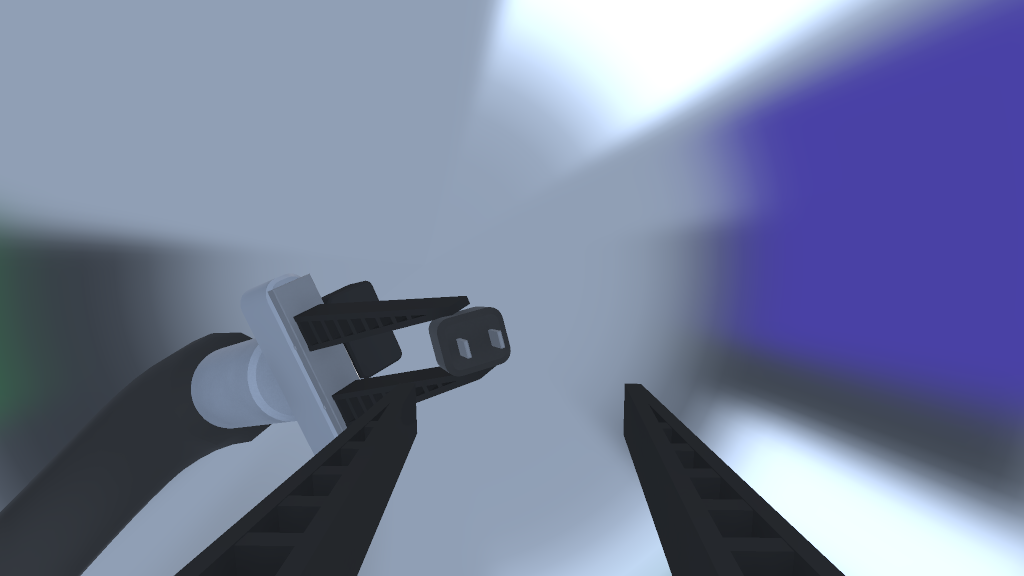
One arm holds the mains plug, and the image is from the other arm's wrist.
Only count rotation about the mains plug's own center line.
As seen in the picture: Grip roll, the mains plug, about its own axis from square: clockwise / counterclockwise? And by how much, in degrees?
clockwise, 10 deg

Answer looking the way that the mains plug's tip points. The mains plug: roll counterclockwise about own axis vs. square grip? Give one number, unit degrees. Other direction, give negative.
10
